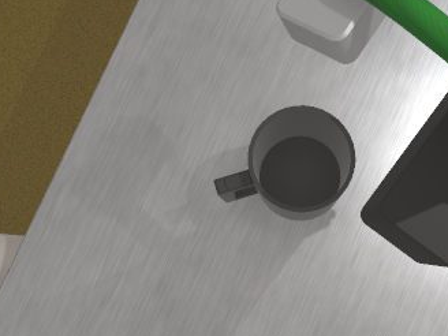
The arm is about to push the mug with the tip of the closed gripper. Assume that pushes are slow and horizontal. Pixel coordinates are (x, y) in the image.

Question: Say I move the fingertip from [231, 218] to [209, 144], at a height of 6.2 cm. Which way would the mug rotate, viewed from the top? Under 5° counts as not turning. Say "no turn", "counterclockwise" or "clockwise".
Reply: clockwise

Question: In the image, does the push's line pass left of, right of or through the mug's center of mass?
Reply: Left of it

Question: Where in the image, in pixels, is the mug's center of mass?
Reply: [293, 171]

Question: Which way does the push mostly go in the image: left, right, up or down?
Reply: up
